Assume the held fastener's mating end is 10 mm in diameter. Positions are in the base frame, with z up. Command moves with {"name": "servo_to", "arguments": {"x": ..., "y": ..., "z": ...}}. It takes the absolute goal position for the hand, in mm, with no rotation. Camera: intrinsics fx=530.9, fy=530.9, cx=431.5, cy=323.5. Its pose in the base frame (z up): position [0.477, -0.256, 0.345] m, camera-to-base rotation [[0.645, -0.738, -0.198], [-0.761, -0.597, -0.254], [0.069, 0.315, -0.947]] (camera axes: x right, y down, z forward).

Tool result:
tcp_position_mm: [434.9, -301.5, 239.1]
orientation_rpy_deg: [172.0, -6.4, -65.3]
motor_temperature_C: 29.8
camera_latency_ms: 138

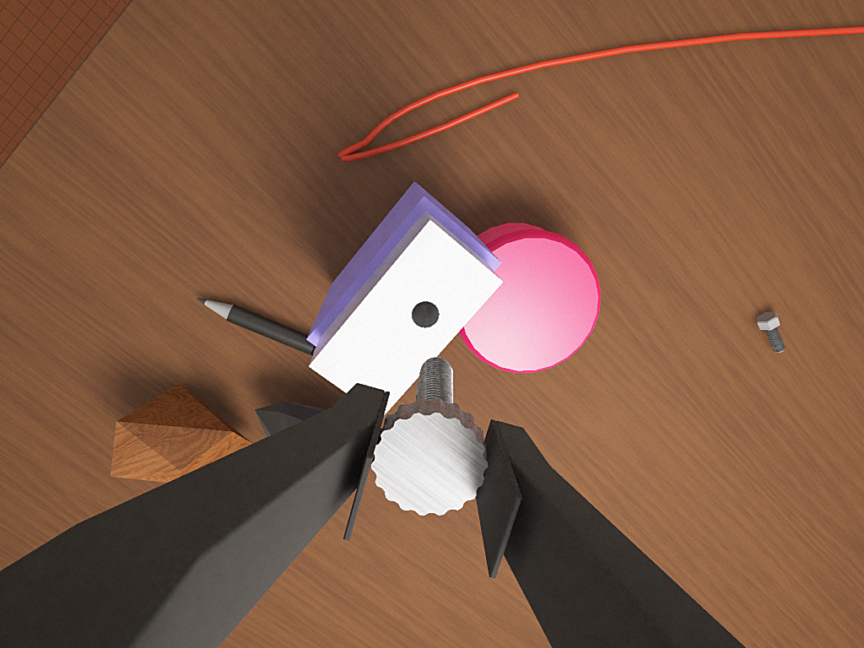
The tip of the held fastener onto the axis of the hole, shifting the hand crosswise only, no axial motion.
{"name": "servo_to", "arguments": {"x": 434.9, "y": -301.5, "z": 239.1}}
